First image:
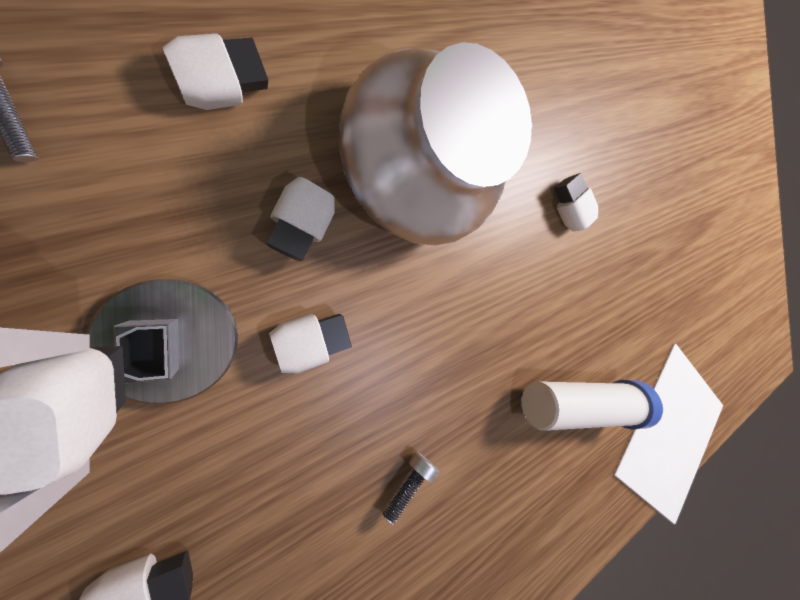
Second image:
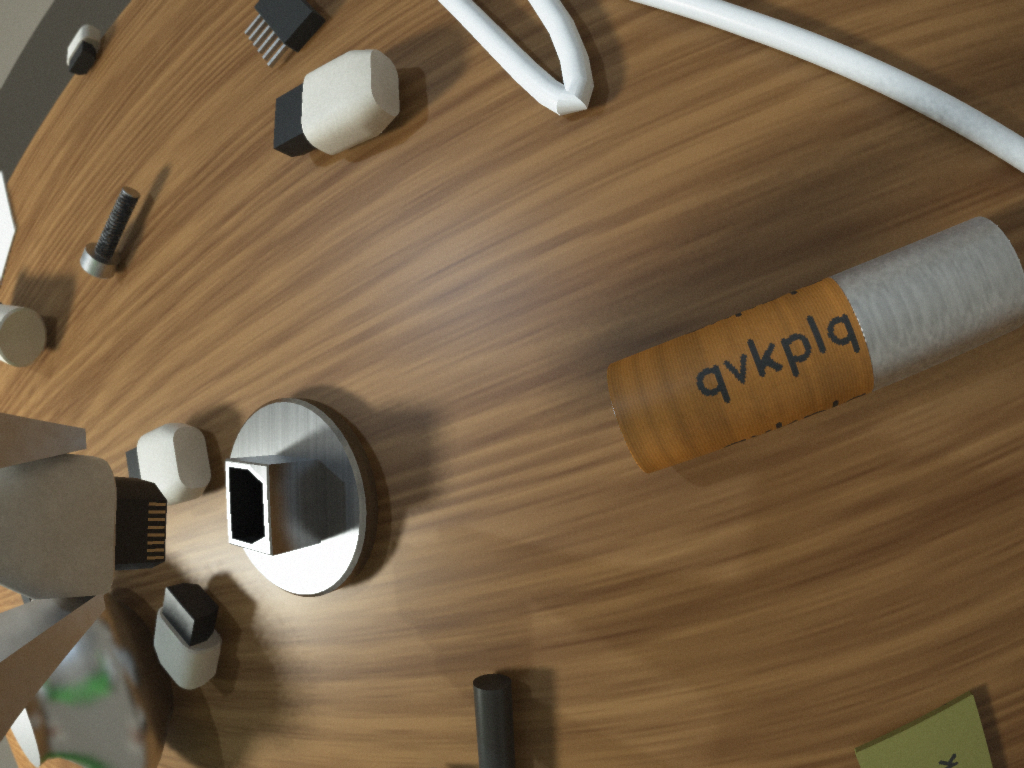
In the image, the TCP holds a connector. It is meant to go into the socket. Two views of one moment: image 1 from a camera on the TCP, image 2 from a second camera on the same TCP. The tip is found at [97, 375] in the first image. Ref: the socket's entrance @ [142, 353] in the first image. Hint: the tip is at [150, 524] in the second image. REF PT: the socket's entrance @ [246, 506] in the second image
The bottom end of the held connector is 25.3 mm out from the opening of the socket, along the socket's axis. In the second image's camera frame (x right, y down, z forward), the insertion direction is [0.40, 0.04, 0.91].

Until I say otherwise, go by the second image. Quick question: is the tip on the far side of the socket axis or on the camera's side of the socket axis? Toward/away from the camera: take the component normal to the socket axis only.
camera's side
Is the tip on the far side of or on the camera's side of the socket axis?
camera's side
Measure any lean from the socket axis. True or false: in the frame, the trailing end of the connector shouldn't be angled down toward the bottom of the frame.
False
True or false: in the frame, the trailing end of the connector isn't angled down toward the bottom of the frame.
True
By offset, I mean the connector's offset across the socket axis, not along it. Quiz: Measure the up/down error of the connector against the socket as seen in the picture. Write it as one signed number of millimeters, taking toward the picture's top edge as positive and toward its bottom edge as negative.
-0.6 mm
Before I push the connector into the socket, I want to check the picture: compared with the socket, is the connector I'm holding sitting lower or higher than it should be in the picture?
lower
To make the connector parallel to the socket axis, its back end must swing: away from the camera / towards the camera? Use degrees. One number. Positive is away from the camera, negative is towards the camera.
+3
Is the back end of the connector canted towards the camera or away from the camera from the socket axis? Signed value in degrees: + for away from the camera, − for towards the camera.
-3
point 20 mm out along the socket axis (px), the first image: [120, 368]
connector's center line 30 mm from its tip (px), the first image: [15, 445]
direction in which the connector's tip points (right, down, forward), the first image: [-0.38, -0.17, 0.91]
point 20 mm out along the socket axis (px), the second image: [166, 518]
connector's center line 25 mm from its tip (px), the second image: [21, 523]
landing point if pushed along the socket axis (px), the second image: [255, 508]
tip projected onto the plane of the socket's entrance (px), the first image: [131, 354]
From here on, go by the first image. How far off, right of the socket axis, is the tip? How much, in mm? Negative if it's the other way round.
-3.0
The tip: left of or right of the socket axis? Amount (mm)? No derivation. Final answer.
left, 3.0 mm
